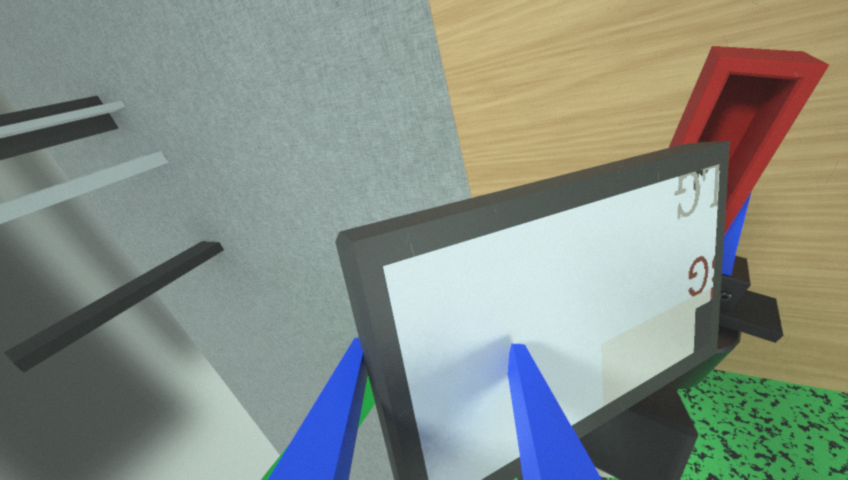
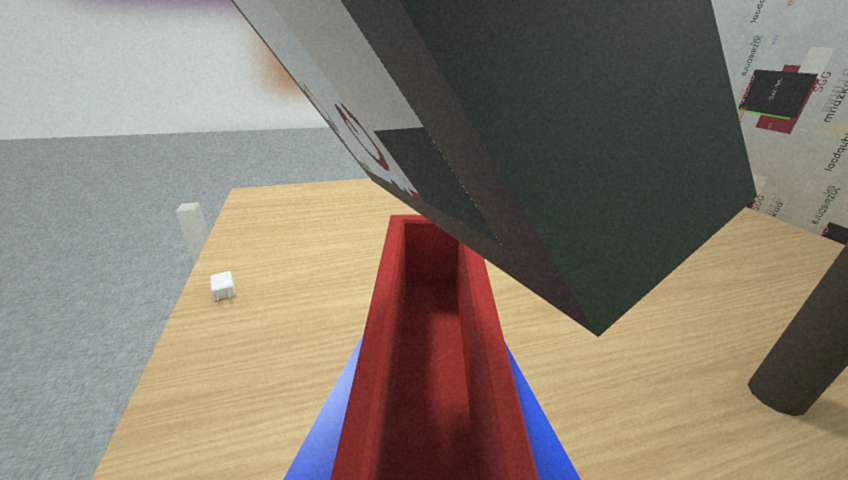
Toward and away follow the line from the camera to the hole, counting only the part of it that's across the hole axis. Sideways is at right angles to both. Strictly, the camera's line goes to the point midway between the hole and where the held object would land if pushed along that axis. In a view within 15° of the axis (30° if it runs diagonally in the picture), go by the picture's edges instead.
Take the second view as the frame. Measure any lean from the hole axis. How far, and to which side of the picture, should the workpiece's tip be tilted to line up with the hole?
34.3° to the left
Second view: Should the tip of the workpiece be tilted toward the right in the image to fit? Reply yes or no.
no
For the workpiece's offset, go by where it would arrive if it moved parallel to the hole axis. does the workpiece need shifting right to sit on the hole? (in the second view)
no
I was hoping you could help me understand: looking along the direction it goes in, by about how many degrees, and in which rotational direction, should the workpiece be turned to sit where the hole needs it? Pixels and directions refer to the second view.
22.6° clockwise
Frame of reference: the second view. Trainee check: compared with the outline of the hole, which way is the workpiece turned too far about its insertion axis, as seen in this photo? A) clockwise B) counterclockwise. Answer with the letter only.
B
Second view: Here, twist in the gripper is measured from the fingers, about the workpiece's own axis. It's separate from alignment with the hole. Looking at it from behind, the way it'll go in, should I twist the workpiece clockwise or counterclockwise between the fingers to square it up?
clockwise
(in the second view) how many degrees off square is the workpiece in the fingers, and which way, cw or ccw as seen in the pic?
22.5° ccw
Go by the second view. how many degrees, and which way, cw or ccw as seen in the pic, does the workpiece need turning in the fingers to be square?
22.5° cw
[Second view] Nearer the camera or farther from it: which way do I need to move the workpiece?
Farther from it.
